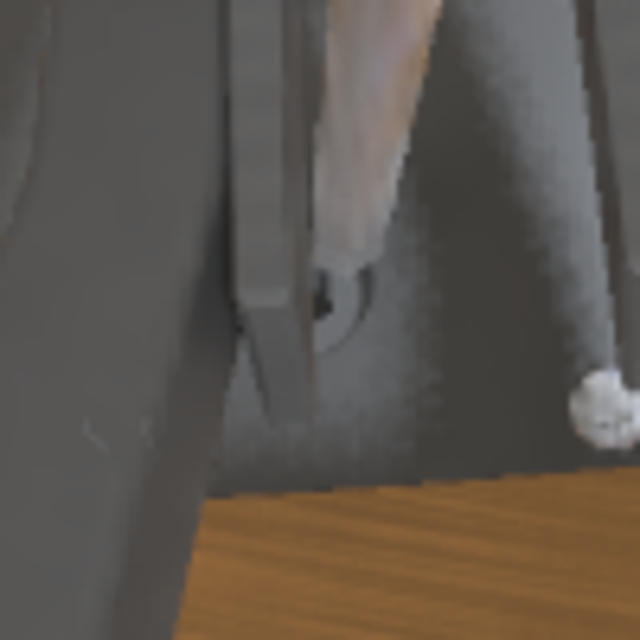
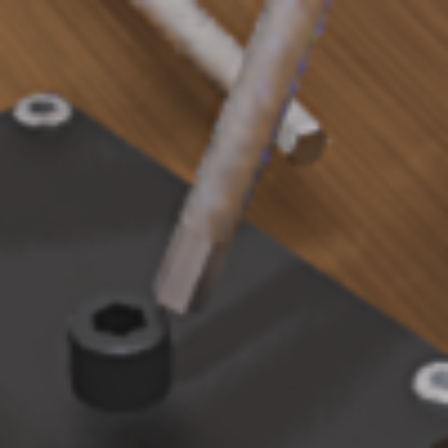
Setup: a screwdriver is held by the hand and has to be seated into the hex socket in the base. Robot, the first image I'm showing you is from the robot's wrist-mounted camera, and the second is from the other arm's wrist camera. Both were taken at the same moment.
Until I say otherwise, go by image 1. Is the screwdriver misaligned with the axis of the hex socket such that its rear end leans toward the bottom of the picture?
No

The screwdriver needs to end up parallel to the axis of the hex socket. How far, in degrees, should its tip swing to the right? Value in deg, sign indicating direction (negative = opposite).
8

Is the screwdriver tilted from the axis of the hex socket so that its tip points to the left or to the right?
Left

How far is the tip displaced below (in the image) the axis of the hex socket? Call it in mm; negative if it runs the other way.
-4.8

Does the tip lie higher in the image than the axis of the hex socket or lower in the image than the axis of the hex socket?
Higher

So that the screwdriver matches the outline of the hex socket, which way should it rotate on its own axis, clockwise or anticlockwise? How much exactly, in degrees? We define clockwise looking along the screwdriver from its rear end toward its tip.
Anticlockwise, 1°
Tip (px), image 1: [344, 241]
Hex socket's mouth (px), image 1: [296, 294]
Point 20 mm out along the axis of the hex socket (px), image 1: [259, 327]
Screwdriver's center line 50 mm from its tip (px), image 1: [375, 58]
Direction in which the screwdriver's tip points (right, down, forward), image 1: [-0.14, 0.40, 0.90]
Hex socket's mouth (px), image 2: [118, 319]
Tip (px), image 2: [177, 300]
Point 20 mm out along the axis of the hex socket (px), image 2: [110, 160]
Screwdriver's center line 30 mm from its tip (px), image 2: [275, 60]
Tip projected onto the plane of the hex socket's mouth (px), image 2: [178, 324]
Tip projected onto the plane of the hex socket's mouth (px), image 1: [349, 237]

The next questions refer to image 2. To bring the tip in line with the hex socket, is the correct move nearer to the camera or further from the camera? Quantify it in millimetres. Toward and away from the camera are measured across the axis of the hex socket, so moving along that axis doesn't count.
Further, 1.2 mm

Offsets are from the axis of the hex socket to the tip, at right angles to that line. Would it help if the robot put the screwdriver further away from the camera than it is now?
Yes

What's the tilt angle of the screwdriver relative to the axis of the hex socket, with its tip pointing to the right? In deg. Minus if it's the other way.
-21
